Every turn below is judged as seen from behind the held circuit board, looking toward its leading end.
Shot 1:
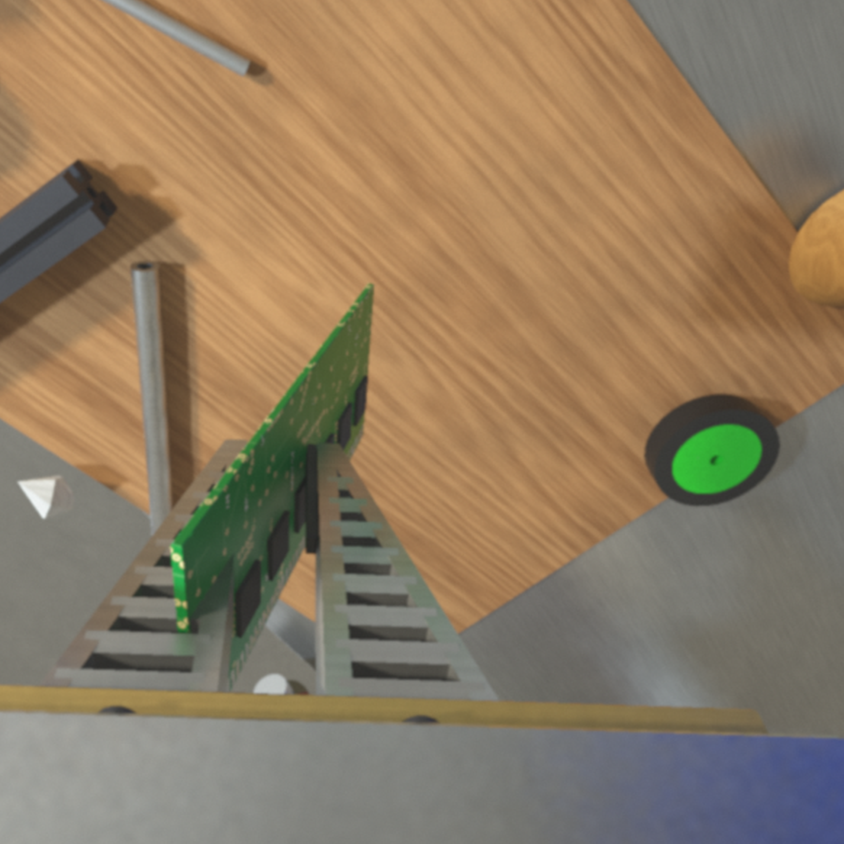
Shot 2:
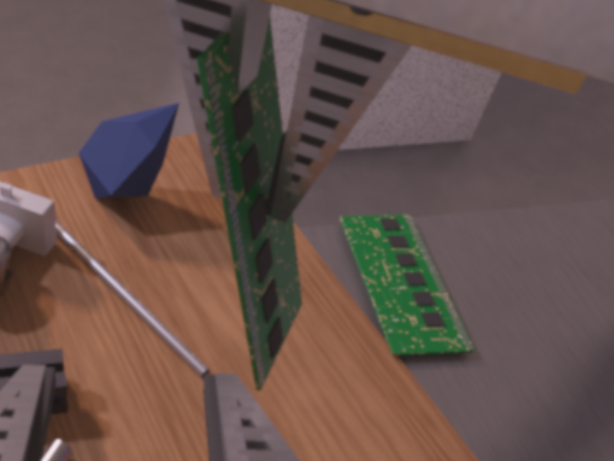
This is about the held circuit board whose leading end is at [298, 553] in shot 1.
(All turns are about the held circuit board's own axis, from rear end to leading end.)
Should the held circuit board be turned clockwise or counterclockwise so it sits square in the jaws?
counterclockwise
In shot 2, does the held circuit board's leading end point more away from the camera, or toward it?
toward
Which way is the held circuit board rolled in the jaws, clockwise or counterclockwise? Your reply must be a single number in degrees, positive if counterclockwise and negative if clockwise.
-18.8
